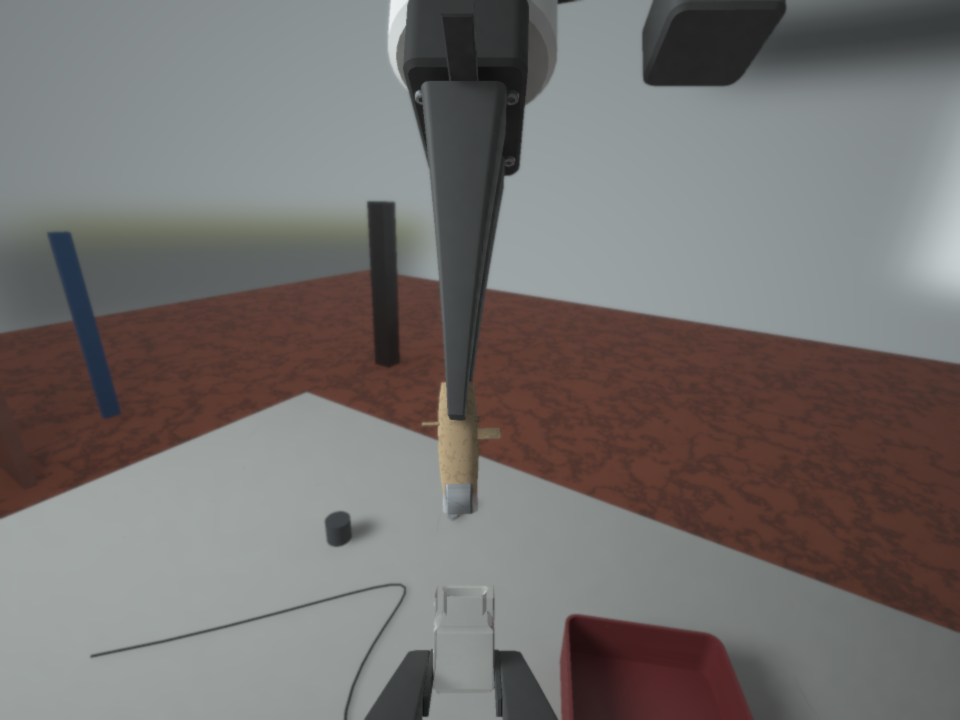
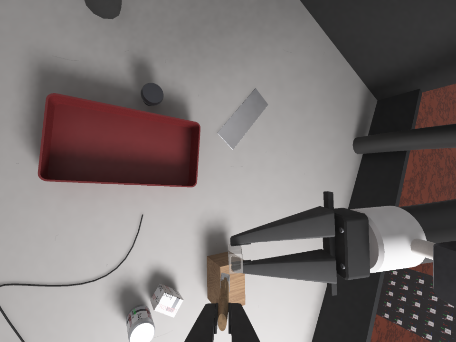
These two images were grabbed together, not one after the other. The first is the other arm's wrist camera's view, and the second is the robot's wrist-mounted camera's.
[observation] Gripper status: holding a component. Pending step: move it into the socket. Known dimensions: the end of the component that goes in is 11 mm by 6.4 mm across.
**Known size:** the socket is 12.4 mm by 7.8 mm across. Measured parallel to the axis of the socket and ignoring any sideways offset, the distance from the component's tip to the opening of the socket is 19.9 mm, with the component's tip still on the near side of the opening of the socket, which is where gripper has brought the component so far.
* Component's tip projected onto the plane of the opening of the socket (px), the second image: (226, 266)
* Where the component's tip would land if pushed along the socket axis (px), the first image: (459, 581)
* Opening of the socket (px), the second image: (235, 263)
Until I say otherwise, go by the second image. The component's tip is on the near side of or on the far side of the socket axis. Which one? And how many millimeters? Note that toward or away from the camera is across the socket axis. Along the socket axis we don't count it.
2.3 mm to the far side
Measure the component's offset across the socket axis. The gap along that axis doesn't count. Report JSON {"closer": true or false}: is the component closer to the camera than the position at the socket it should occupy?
{"closer": false}
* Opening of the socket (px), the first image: (464, 590)
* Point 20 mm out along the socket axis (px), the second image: (236, 276)
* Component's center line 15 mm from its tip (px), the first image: (458, 463)
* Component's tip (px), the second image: (225, 279)
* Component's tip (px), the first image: (460, 512)
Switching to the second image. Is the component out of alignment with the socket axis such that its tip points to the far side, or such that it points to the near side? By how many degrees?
2° to the near side
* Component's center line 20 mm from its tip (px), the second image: (224, 297)
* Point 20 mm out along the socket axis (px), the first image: (465, 517)
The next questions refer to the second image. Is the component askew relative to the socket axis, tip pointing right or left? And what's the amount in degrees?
1° right
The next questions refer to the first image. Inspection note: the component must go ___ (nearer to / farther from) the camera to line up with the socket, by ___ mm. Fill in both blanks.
Nearer to, 8.3 mm
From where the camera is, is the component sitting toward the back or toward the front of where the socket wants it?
back
